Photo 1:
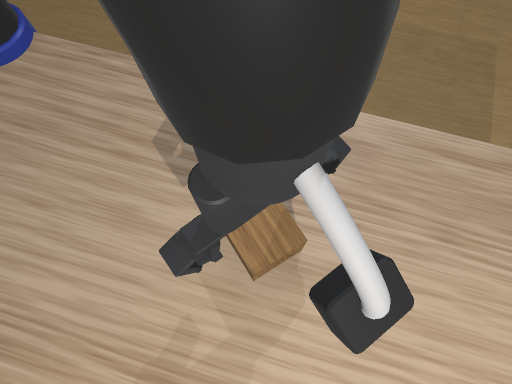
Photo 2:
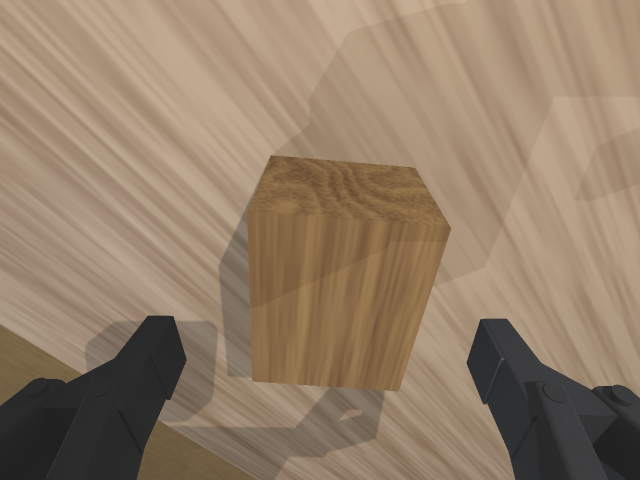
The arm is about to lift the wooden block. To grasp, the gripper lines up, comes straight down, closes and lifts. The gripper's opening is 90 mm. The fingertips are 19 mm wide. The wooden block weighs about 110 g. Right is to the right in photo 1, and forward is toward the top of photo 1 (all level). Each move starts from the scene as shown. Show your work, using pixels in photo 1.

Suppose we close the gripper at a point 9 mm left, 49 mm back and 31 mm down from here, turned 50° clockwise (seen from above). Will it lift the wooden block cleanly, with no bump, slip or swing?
Open fingertips: (201, 268) and (299, 290)
Their height above the table: 23 mm
Way in: clear.
The fingers overlap it by 23 mm from their tips.
They meet a corner or a slope.
That's too steep for friction to hold.
Answer: No.

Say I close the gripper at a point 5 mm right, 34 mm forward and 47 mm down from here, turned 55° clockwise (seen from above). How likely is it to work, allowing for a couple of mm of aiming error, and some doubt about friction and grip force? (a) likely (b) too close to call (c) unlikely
Open fingertips: (222, 184) and (306, 209)
Their height above the table: 8 mm
Way in: clear.
The fingers overlap it by 39 mm from their tips.
They meet a corner or a slope.
That's too steep for friction to hold.
Answer: c

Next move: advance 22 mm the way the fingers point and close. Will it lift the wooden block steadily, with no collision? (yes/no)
Open fingertips: (219, 252) and (297, 195)
Their height above the table: 33 mm
Way in: clear.
The fingers overlap it by 14 mm from their tips.
Width at the pads: 56 mm
Once gripped, the pads press on it head-on.
Weight: about 110 g
Center of mass: (258, 229), 2 mm horizontally from the middle of where it's gripped
The pads can hold that.
Answer: yes

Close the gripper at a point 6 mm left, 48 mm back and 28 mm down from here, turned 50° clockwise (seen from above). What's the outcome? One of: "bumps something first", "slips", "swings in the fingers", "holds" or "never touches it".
Open fingertips: (204, 266) and (303, 288)
Their height above the table: 27 mm
Way in: clear.
The fingers overlap it by 20 mm from their tips.
They meet a corner or a slope.
That's too steep for friction to hold.
Answer: slips

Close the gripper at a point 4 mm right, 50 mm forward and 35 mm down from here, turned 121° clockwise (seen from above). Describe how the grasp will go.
Open fingertips: (258, 138) and (268, 221)
Their height above the table: 20 mm
Way in: a finger hits the wooden block at (280, 212).
Answer: A finger hits the wooden block on the way in.
